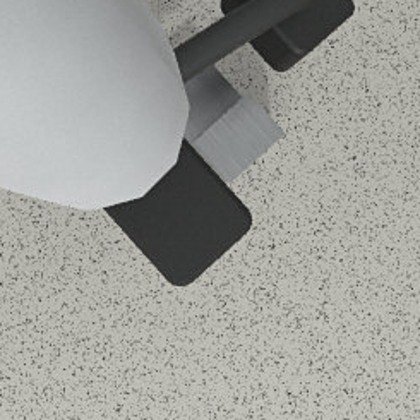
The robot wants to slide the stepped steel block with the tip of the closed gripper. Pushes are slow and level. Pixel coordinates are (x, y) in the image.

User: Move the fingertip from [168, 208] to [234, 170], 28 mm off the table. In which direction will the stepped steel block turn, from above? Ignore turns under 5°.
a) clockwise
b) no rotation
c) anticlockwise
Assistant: c
